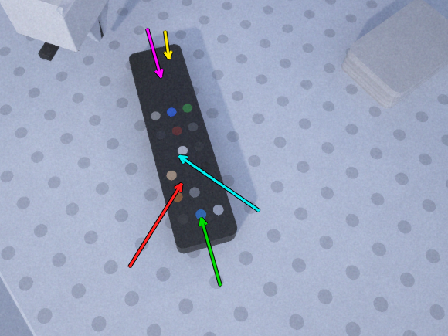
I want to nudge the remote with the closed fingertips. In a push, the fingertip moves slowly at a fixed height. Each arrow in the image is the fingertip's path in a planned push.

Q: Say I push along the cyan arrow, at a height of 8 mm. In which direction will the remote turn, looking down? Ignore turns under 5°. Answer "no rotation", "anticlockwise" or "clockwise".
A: clockwise
